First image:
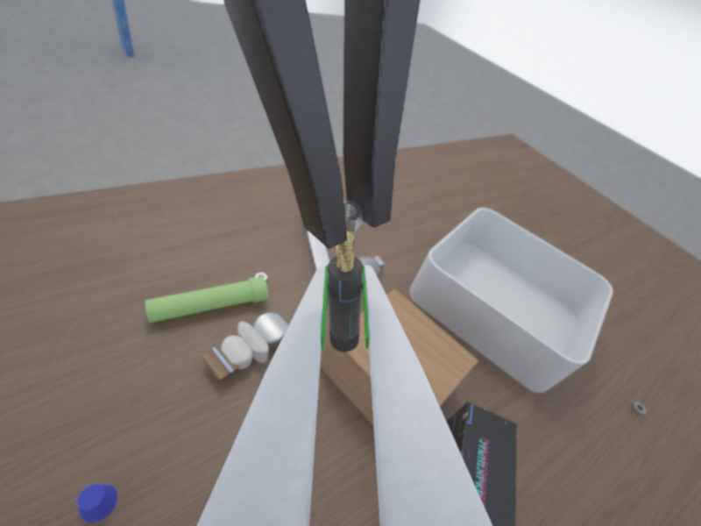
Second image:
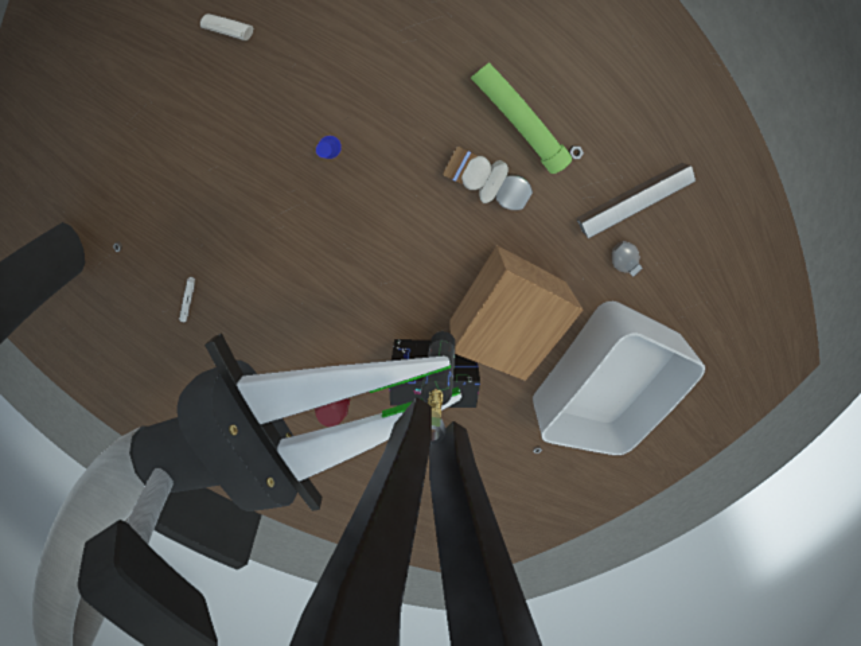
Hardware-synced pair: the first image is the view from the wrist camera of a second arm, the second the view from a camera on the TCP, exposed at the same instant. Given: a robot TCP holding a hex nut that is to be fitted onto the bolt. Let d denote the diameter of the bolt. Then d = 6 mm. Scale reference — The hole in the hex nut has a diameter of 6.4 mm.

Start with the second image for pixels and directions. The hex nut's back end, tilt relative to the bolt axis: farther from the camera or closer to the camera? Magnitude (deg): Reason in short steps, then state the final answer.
If it were straight, the hex nut would be seen about 40° from end-on
It's seen about 43° from end-on
Its back end leans 43 - 40 = 3° farther from the camera, so its leading end points closer to the camera
=> 3 degrees farther
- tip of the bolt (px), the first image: (345, 236)
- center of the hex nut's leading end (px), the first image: (345, 222)
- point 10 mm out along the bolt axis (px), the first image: (345, 213)
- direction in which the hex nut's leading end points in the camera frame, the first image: [-0.05, 0.66, 0.75]
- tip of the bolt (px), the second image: (433, 415)
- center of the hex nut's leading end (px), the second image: (432, 425)
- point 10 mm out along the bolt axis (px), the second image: (431, 431)
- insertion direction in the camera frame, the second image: [0.09, -0.39, 0.91]
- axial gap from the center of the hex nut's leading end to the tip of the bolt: 6.3 mm
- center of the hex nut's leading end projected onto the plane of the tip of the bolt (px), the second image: (433, 415)
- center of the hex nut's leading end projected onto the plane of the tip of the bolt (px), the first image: (345, 236)
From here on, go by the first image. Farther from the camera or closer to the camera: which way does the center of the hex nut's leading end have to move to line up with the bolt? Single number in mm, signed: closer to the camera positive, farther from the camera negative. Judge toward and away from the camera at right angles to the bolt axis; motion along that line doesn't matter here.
0.0
